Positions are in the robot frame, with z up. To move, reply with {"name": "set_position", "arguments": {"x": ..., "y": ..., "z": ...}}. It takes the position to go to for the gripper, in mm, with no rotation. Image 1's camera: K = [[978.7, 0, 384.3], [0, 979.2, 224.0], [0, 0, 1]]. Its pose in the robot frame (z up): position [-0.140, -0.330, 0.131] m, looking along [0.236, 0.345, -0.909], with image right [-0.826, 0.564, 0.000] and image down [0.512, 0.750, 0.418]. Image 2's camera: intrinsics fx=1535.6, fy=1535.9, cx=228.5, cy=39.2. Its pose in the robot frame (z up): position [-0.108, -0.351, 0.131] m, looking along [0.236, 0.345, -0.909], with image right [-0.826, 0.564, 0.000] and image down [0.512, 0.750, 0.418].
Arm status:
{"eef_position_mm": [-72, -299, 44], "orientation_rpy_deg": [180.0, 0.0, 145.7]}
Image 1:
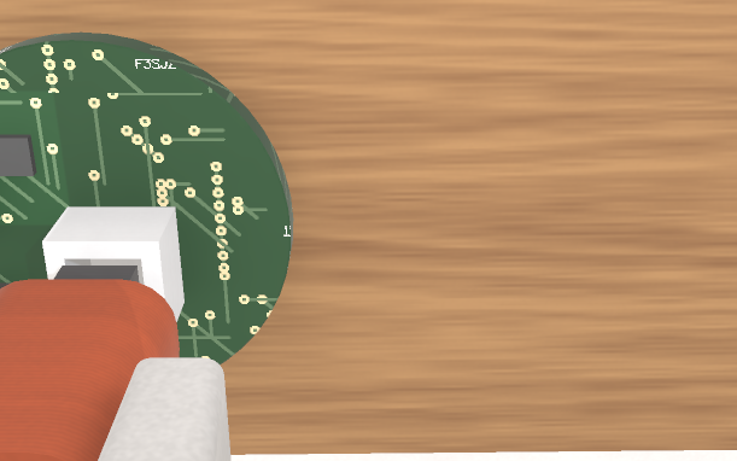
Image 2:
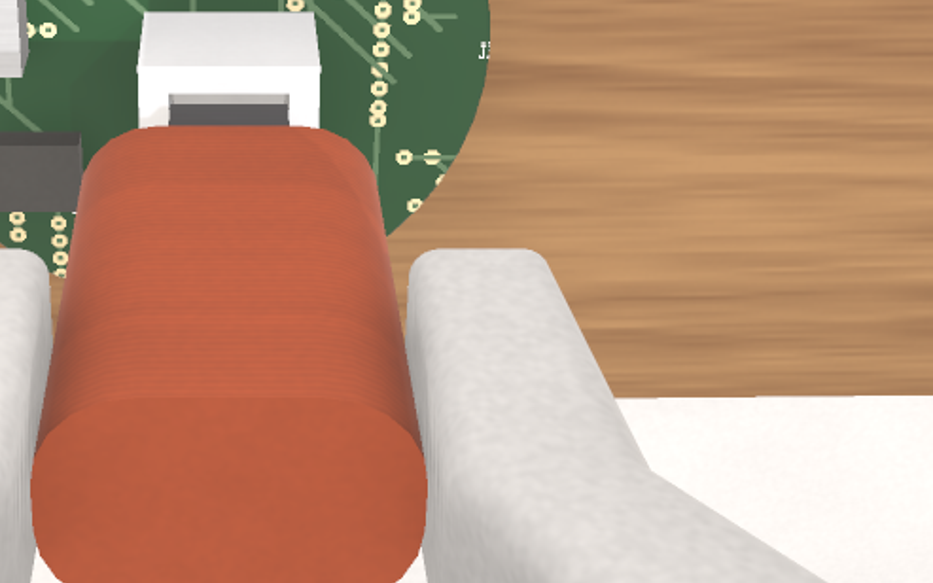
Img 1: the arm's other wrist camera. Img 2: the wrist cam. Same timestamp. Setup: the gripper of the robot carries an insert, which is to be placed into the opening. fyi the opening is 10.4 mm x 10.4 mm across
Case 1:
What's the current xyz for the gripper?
[-72, -299, 44]

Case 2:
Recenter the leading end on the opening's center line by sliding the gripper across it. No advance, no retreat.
{"name": "set_position", "arguments": {"x": -72, "y": -299, "z": 44}}
